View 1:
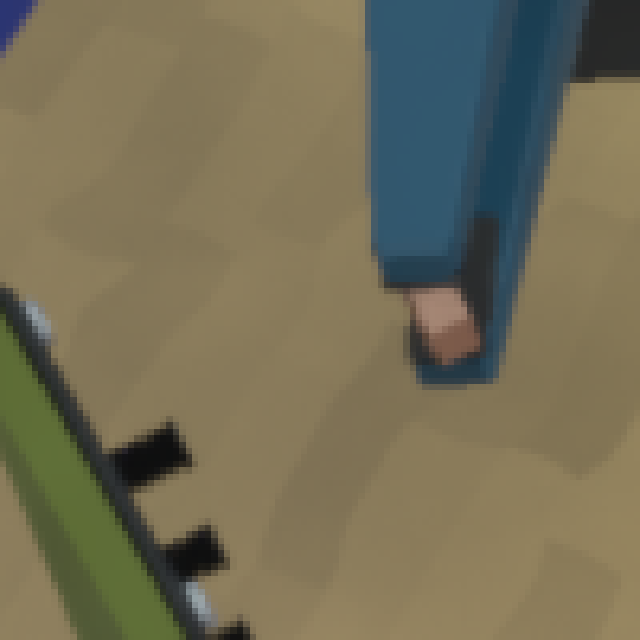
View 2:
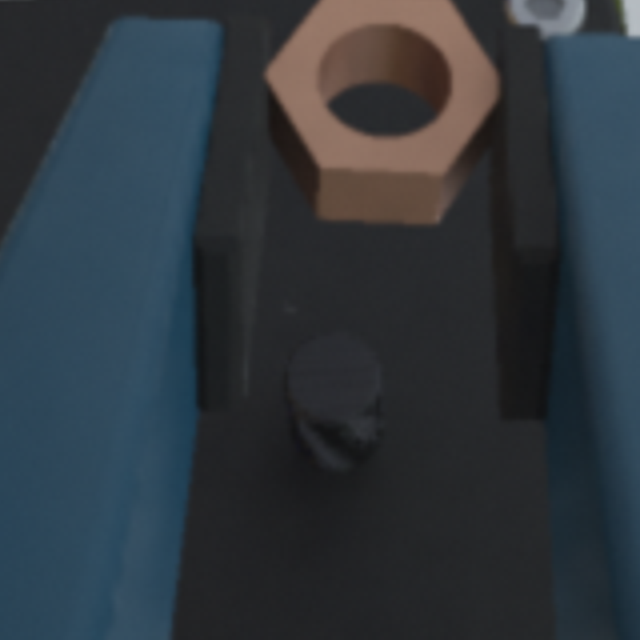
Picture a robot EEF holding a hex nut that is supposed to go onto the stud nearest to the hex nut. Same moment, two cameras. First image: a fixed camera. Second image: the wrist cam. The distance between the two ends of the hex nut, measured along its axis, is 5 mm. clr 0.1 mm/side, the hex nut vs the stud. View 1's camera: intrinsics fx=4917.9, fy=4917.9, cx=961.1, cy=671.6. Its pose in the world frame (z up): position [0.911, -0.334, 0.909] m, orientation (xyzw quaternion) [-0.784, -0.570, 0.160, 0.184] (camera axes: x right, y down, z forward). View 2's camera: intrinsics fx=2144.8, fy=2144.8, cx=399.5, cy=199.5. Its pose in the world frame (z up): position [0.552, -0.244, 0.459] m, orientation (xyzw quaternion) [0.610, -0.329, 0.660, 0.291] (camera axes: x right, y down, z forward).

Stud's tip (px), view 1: [182, 442]
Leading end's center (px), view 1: [416, 321]
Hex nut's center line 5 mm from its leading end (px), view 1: [458, 300]
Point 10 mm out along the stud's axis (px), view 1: [266, 401]
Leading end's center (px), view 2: [378, 136]
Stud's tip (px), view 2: [332, 375]
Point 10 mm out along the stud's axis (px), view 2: [327, 311]
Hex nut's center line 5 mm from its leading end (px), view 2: [385, 81]
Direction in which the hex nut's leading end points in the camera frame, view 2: [-0.07, 0.48, 0.87]
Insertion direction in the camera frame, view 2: [0.00, 0.43, 0.90]
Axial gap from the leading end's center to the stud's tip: 28.1 mm
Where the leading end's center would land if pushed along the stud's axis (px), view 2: [382, 352]
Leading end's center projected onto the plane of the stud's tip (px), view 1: [182, 436]
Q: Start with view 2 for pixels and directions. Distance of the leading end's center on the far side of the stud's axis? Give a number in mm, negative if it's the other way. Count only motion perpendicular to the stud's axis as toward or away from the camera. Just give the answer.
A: 1.4
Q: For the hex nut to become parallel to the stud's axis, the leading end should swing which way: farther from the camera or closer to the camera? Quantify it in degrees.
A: 3.2° farther
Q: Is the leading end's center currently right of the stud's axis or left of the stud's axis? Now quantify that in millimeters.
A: 3.0 mm right
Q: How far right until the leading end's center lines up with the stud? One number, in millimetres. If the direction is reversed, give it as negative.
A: -3.0
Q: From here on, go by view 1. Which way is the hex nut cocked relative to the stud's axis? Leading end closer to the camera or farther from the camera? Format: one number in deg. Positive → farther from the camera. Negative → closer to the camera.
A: 5.0
